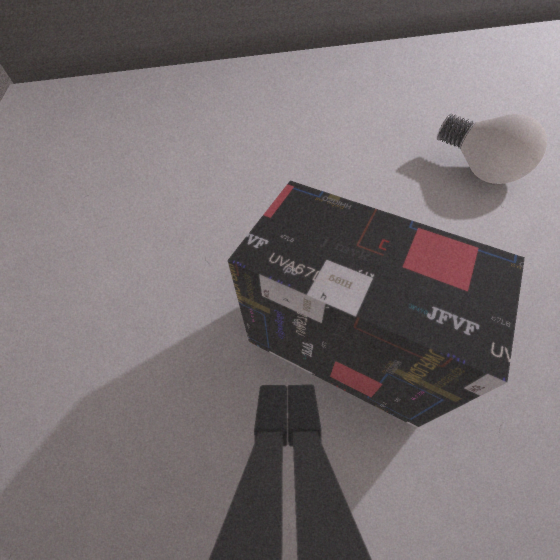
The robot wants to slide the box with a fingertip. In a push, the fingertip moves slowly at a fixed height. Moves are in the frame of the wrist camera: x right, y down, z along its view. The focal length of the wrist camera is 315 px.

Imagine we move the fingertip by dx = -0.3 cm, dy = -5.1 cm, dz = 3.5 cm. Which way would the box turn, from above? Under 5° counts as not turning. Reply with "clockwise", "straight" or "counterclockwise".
clockwise

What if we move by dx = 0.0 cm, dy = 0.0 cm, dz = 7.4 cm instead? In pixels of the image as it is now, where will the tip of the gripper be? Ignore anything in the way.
(284, 348)

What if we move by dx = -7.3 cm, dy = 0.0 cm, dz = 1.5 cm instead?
(115, 379)
